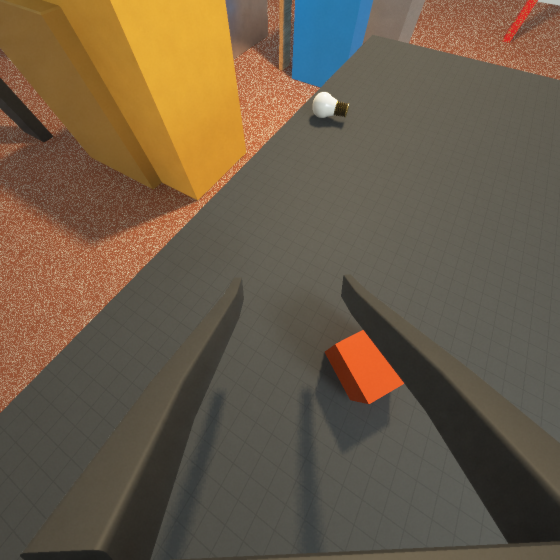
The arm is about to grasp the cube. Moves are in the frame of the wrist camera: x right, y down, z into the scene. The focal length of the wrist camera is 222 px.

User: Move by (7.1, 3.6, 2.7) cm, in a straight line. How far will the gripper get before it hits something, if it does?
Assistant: About 7.1 cm

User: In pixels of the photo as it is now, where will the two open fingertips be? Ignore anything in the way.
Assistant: (347, 337) and (429, 335)

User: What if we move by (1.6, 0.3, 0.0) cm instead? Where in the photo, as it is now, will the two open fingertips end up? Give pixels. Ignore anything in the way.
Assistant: (269, 293) and (368, 291)

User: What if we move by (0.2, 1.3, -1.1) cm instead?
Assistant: (243, 312) and (350, 309)

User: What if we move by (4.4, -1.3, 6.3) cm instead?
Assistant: (304, 270) and (371, 269)

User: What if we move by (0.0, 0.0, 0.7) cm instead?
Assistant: (244, 288) and (339, 285)

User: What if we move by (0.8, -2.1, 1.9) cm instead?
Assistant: (259, 256) and (346, 254)

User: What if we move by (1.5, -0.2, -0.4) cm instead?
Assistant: (266, 284) and (368, 282)

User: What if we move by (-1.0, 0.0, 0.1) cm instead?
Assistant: (226, 288) and (324, 286)

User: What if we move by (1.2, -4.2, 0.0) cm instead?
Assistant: (263, 218) and (361, 216)
